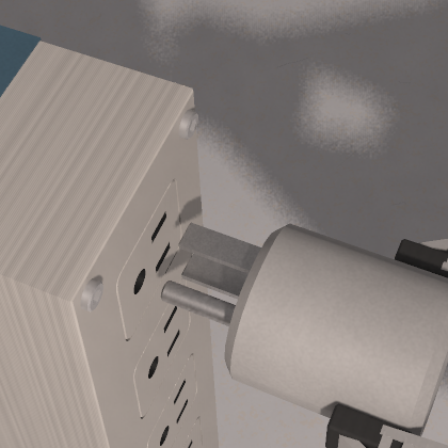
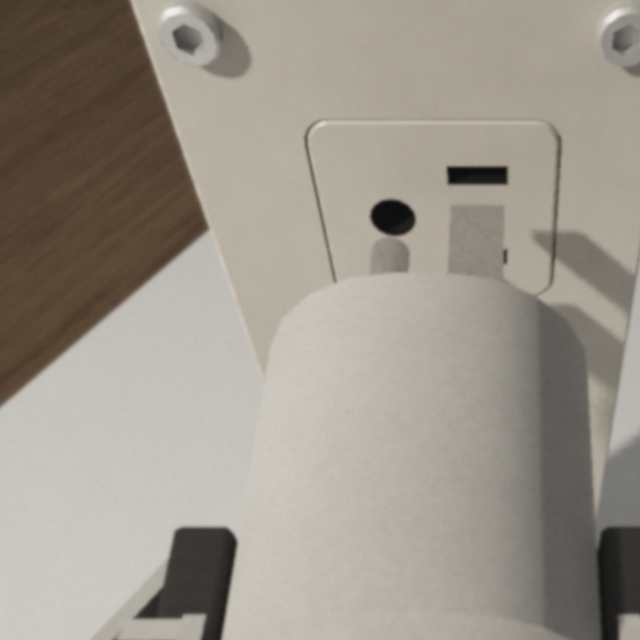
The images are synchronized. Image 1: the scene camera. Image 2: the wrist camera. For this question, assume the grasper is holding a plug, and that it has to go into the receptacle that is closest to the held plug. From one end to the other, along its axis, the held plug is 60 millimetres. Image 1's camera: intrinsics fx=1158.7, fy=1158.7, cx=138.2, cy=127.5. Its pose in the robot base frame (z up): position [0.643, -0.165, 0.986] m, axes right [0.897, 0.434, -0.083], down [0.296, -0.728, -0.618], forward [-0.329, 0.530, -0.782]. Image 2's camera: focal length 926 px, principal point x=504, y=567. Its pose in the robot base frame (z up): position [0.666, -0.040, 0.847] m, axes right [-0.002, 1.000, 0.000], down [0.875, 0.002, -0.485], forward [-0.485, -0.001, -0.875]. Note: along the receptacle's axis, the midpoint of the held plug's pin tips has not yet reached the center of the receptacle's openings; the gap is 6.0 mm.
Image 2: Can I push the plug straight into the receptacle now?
Yes. It's lined up and straight, so guide it straight in.
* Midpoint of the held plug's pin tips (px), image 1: x=175, y=268
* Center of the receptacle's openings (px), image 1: x=151, y=260
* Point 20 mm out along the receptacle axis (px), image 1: x=234, y=291
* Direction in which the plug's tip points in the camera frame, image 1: [-0.90, -0.30, 0.33]
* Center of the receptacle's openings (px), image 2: x=438, y=218
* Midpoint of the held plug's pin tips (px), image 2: x=437, y=249
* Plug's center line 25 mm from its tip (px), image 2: x=429, y=408
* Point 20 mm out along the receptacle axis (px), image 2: x=432, y=335
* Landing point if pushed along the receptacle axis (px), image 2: x=439, y=216
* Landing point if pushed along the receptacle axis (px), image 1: x=151, y=259
